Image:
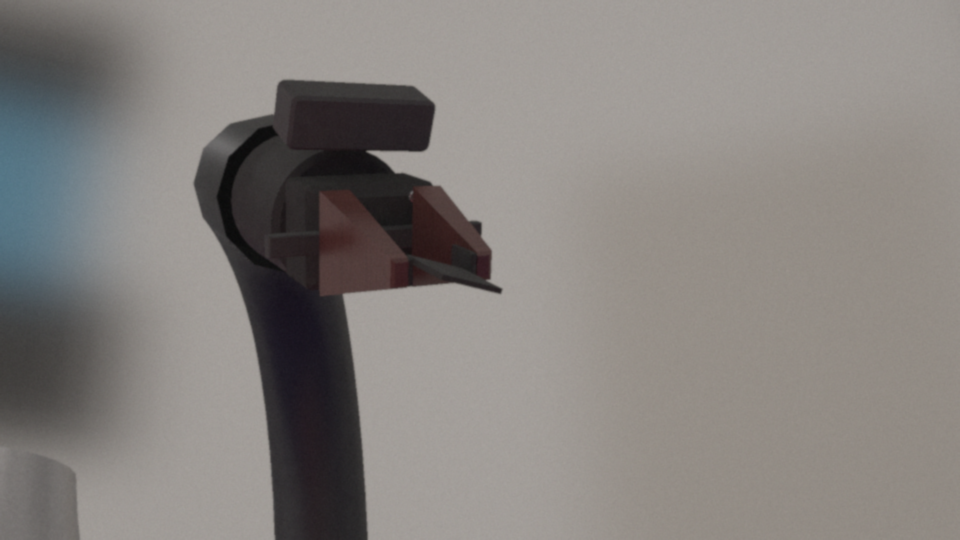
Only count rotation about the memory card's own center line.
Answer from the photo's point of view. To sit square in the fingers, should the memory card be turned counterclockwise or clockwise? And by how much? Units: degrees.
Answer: 17.0° counterclockwise
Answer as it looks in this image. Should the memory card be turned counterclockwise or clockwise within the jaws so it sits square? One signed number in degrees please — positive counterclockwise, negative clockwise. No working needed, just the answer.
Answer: 17.0
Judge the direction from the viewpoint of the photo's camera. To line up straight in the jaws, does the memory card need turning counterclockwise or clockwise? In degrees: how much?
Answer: 17.0° counterclockwise
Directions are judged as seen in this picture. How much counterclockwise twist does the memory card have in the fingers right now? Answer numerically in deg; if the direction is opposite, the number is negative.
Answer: -17.0
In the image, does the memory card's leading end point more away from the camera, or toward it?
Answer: Toward
